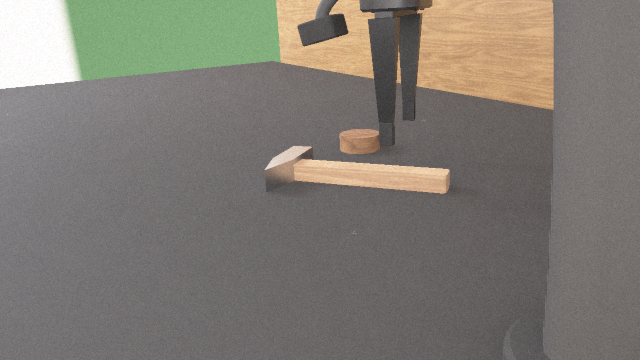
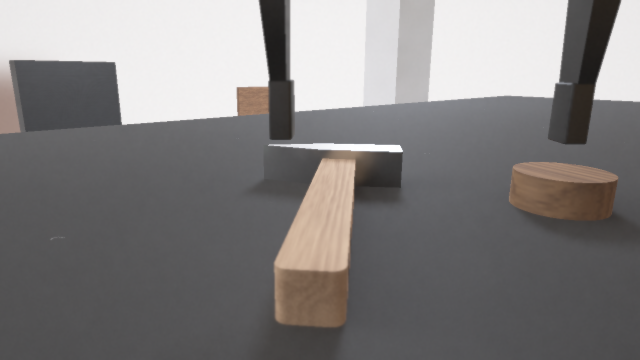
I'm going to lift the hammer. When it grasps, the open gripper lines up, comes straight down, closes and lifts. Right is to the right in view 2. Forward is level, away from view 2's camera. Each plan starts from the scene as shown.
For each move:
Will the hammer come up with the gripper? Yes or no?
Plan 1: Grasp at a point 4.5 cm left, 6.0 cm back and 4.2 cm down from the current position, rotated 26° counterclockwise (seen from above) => No
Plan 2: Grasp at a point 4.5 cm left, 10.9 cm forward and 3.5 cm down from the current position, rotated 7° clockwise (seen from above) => Yes
